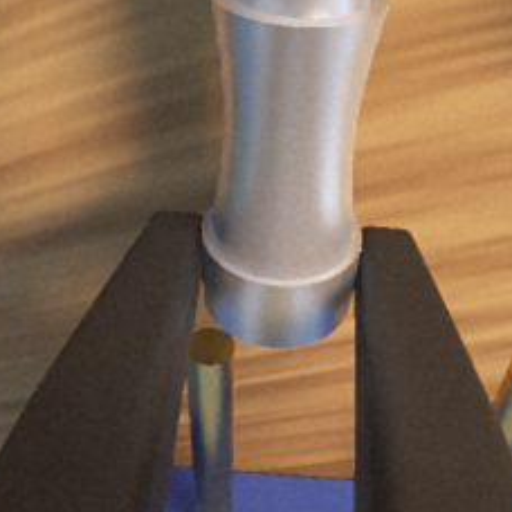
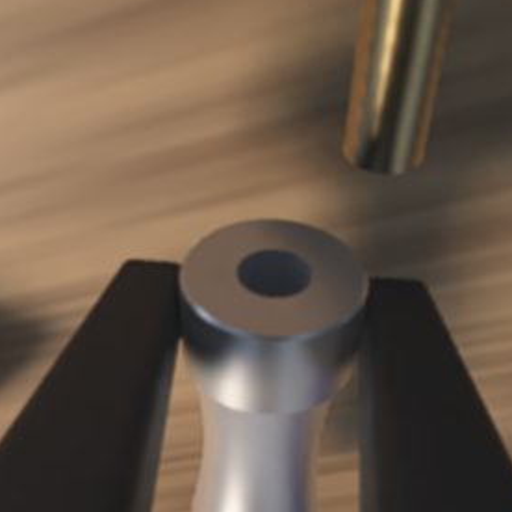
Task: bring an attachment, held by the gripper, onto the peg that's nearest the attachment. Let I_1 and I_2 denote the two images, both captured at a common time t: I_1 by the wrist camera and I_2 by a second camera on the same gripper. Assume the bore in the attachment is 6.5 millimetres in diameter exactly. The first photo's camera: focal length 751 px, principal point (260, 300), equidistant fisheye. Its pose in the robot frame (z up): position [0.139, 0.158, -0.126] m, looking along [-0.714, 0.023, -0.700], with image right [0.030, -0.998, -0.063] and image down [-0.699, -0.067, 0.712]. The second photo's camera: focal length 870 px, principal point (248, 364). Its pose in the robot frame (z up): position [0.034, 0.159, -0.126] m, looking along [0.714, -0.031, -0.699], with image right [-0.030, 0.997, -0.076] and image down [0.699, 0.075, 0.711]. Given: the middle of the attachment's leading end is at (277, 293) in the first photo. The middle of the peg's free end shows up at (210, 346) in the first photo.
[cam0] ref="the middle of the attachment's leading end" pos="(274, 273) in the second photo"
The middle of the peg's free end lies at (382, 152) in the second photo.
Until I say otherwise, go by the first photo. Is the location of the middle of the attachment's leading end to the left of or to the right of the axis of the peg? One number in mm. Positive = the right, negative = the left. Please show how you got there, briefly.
Leading end at (277, 293), peg at (210, 346)
Gap along the axis ≈ 11.4 mm
Pushed straight on, it lands at (271, 361)
Its miss has a component of 62.3 px to the right
Scale that way ≈ 8.35 px/mm
Offset = 62.3 / 8.35 = 7.5 mm
Answer: 7.5
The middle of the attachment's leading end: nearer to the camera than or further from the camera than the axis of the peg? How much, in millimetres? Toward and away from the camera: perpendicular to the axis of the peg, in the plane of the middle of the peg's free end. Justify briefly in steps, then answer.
The first photo: leading end at (277, 293), peg at (210, 346)
The second photo: leading end at (274, 273), peg at (382, 152)
Let g be the gap along the axis, d the offset away from the first photo's camera, and s the offset to the right in the first photo
s ≈ 7.5 mm
In the first photo it looks 5.5 mm out along the axis: 0.65 g + 0.75 d - 0.05 s = 5.5
In the second photo it looks 11.0 mm out along the axis: 0.86 g - 0.52 d + 0.03 s = 11.0
Solving: g = 11.3 mm, d = -2.0 mm
Answer: Nearer, 2.0 mm
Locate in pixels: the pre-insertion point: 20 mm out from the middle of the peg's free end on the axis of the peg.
(208, 217)
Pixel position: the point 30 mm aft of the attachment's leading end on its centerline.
(296, 38)
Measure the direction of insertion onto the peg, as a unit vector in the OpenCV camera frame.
[-0.04, 0.70, 0.71]
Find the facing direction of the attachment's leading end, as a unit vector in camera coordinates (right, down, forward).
[-0.04, 0.70, 0.71]
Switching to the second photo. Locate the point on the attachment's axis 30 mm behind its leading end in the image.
(257, 485)
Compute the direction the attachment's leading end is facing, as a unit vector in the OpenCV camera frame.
[0.04, -0.70, -0.71]
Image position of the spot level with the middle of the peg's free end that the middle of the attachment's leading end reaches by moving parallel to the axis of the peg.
(283, 156)
